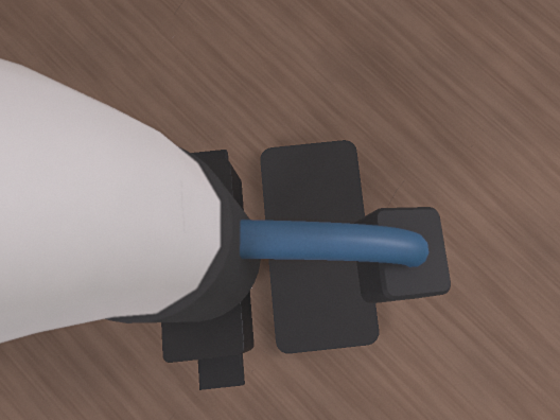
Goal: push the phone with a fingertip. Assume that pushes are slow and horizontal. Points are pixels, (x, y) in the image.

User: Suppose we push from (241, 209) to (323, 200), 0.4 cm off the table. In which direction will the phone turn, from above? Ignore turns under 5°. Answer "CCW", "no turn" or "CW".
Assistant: CW
